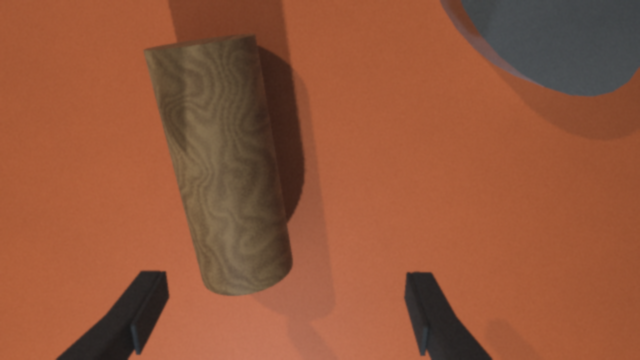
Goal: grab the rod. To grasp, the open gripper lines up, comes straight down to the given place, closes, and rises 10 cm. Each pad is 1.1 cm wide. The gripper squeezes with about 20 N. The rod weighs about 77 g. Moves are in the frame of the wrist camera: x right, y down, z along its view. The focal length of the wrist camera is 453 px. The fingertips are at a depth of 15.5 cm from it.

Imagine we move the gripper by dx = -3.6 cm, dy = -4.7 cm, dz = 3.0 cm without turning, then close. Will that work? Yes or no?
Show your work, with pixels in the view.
Open fingertips: (104, 151) and (303, 152)
Their height above the table: 1.9 cm
Way in: clear.
The fingers overlap it by 2.2 cm from their tips.
Width at the pads: 4.1 cm
Once gripped, the pads press on it about 5° from head-on.
Weight: about 77 g
Center of mass: (226, 165), 0.5 cm horizontally from the middle of where it's gripped
The pads can hold that.
Answer: Yes

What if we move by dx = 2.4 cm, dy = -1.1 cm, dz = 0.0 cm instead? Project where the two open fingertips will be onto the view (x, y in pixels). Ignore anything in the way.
(239, 253) and (476, 254)
